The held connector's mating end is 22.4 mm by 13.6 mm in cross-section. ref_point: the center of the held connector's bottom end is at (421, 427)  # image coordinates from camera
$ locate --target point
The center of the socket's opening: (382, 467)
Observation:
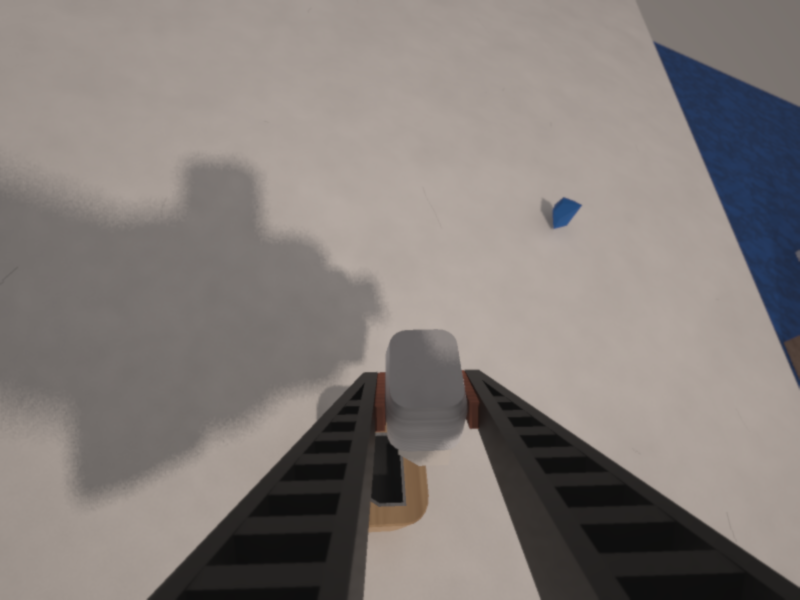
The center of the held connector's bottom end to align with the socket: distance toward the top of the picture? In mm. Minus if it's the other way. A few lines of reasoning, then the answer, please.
Leading end at (421, 427), socket at (382, 467)
Gap along the axis ≈ 37.5 mm
Pushed straight in, it lands at (389, 458)
Its miss has a component of 9.9 px toward the top of the picture
Scale that way ≈ 2.89 px/mm
Offset = 9.9 / 2.89 = 3.4 mm
Answer: -3.4
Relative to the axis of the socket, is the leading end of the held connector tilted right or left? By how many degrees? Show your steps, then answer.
Leading end at (421, 427)
30 mm back along its center line: (424, 368)
If it were straight, that would be at (461, 389)
The difference has a component of 32.6 px left
At about 3.97 px/mm, that's 32.6 / 3.97 = 8.2 mm
Its back end leans asin(8.2 / 30) = 16° that way, so its leading end points right
Answer: 16° right
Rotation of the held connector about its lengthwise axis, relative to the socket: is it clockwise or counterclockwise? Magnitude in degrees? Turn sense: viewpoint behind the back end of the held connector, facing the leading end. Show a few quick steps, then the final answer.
Across its leading end, its midline runs from (398, 428) to (444, 427)
Matched to the socket, that would run from (398, 429) to (444, 425)
So it's rolled about 4° clockwise
Answer: 4° clockwise
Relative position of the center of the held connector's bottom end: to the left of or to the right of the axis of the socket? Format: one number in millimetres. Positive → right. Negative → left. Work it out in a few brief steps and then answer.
Leading end at (421, 427), socket at (382, 467)
Gap along the axis ≈ 37.5 mm
Pushed straight in, it lands at (389, 458)
Its miss has a component of 7.1 px right
Scale that way ≈ 2.67 px/mm
Offset = 7.1 / 2.67 = 2.7 mm
Answer: 2.7
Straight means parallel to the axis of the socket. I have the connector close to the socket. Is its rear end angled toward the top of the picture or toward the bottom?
Top
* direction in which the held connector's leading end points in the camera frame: [0.01, 0.70, 0.71]
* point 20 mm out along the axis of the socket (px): (396, 454)
